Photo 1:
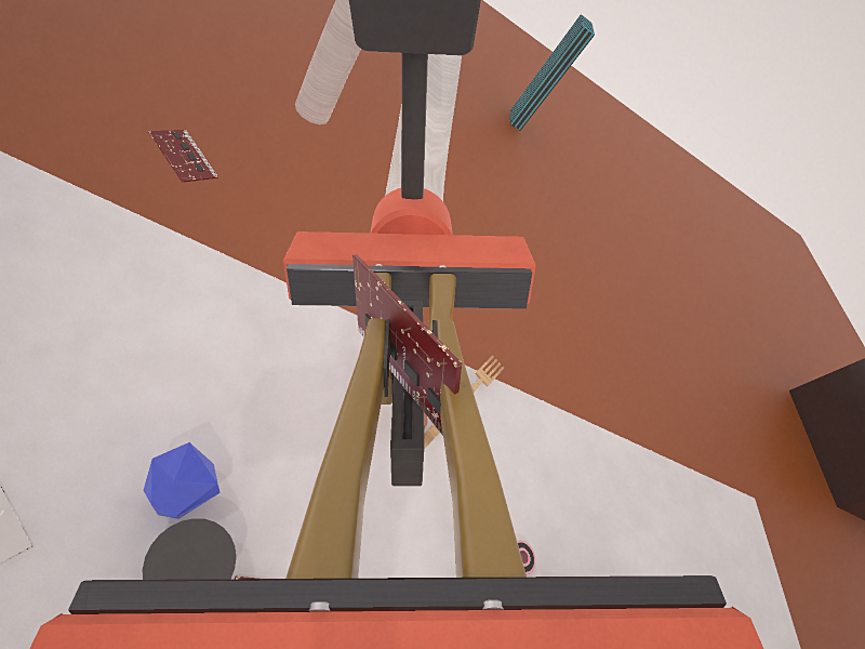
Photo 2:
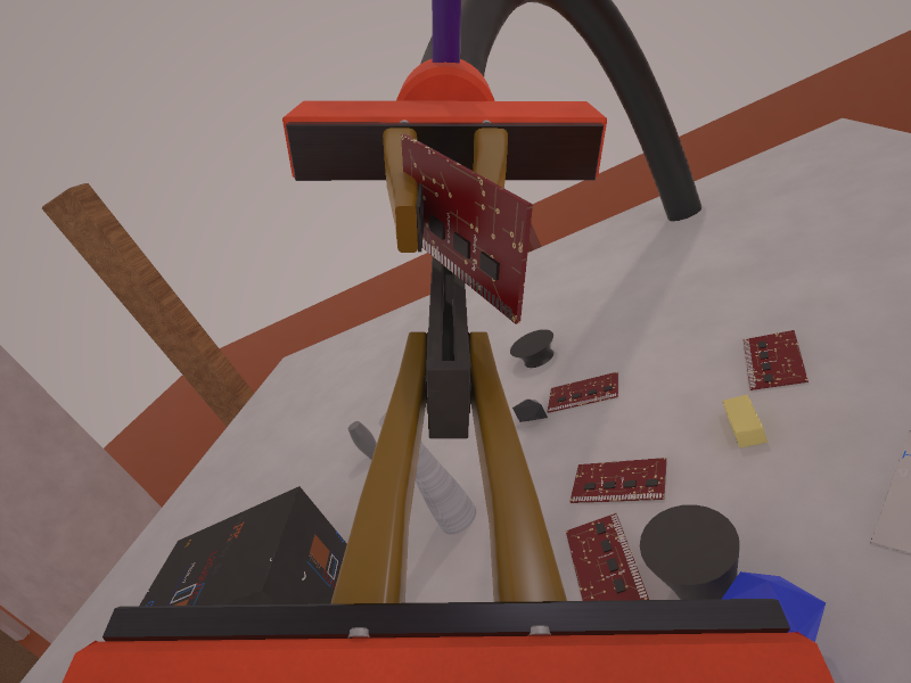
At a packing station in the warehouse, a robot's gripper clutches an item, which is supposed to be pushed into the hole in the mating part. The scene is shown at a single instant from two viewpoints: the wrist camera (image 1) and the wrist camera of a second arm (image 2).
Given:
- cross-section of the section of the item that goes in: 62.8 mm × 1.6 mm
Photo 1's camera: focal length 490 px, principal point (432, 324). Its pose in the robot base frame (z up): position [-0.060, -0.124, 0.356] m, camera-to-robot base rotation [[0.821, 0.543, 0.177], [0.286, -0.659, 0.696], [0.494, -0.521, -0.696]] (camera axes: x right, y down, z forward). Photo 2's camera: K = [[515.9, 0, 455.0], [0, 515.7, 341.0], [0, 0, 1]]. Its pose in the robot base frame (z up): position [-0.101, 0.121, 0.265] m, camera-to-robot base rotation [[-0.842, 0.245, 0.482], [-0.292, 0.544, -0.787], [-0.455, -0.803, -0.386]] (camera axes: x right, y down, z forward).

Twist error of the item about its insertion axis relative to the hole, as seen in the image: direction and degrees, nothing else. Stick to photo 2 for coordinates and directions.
counterclockwise 32°

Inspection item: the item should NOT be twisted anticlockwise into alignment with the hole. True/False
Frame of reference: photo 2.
True

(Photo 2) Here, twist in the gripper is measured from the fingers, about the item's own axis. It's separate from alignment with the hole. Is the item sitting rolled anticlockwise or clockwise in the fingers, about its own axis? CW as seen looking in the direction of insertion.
anticlockwise

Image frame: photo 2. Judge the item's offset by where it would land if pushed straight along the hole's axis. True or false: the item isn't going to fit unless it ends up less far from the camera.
True

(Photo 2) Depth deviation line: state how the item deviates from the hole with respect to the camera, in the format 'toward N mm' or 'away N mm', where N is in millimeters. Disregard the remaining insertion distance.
away 9.8 mm

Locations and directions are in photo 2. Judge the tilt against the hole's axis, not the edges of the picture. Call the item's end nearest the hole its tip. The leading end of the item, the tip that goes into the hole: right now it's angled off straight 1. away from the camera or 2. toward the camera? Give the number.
1
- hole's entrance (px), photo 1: (408, 364)
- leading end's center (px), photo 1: (400, 380)
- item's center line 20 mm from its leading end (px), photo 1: (400, 338)
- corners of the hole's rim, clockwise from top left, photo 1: (406, 306), (413, 306), (412, 438), (402, 438)
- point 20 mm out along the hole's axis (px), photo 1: (409, 325)
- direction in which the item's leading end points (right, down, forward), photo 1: [-0.04, 0.76, 0.65]
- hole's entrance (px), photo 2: (447, 296)
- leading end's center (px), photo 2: (456, 274)
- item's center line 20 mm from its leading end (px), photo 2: (457, 215)
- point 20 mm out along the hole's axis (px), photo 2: (447, 234)
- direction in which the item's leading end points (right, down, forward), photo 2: [-0.01, 0.78, 0.62]
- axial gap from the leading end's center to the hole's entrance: 2.5 mm
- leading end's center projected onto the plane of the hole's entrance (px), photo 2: (456, 281)
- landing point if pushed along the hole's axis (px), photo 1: (400, 384)
